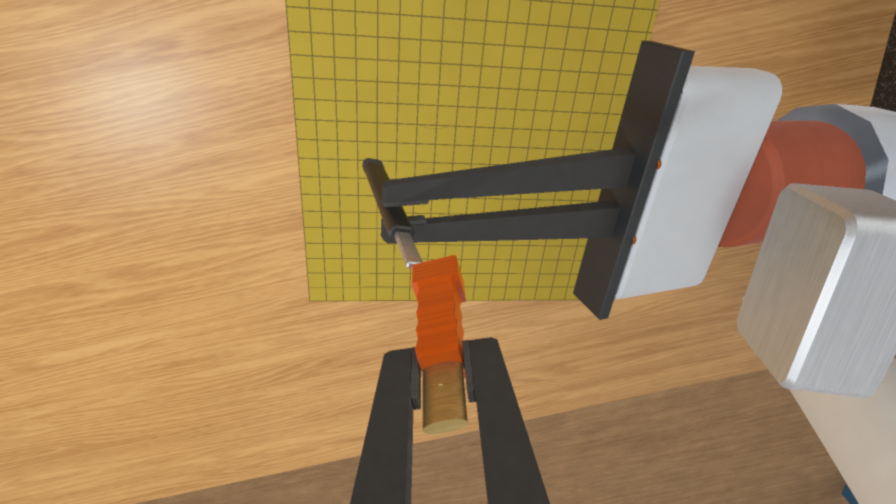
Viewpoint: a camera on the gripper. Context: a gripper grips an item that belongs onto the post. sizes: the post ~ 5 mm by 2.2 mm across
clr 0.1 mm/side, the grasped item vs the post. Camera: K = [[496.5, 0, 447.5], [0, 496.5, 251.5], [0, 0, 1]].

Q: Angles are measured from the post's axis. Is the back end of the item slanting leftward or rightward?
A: It slants leftward.
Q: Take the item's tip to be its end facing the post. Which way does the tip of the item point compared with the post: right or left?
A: Right
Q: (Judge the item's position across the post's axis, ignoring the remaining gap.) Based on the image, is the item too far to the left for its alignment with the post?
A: No
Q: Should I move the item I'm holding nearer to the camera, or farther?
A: I should move it nearer.
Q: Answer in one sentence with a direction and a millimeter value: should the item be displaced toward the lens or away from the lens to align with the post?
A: It should be displaced 4.5 mm toward the lens.
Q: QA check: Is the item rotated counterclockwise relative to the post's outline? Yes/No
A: Yes
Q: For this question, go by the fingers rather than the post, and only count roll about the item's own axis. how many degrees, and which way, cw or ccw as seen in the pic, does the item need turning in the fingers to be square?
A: 7° cw
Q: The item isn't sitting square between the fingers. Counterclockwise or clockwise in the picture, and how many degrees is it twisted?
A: Counterclockwise, 7°
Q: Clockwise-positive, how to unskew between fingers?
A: +7°
